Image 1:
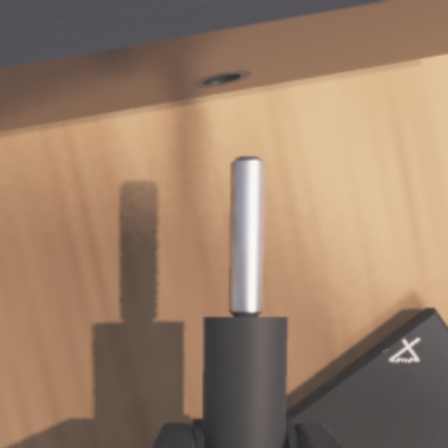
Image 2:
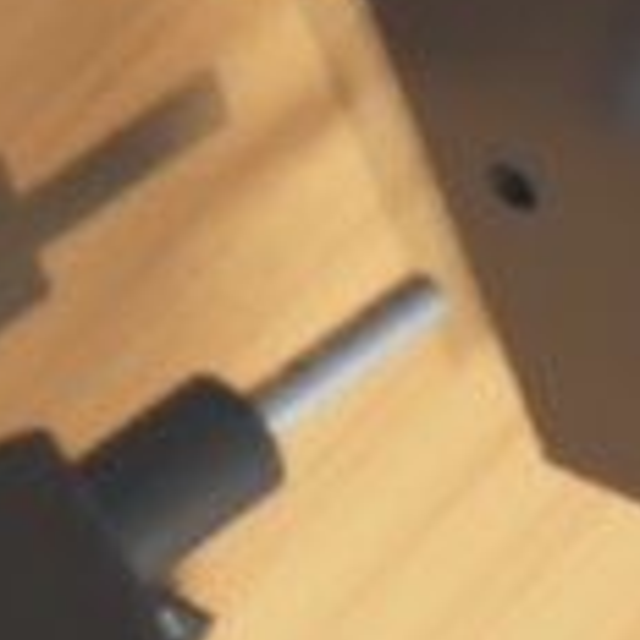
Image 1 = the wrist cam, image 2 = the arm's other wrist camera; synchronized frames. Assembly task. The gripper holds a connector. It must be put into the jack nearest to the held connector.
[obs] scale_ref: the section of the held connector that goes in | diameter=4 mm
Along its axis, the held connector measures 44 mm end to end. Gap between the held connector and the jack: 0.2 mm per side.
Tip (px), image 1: (248, 157)
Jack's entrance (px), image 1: (221, 79)
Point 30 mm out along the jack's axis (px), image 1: (260, 341)
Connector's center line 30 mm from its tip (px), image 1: (243, 418)
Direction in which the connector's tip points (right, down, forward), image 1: [0.00, -0.99, -0.14]
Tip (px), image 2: (430, 290)
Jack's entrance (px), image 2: (510, 186)
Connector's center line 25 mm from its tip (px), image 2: (156, 489)
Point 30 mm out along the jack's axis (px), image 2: (206, 475)
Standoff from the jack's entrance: 9.1 mm
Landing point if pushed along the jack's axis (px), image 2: (520, 204)
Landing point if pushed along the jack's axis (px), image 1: (236, 76)

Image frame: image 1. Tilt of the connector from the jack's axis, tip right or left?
Right

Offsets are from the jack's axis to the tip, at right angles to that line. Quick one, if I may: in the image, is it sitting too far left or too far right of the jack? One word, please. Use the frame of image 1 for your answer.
right

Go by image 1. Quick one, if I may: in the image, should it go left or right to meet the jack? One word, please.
left

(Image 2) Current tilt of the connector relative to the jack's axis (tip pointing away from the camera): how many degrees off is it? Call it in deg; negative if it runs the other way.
7

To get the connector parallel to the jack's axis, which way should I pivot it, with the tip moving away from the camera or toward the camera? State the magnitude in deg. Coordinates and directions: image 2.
Toward, 7 degrees
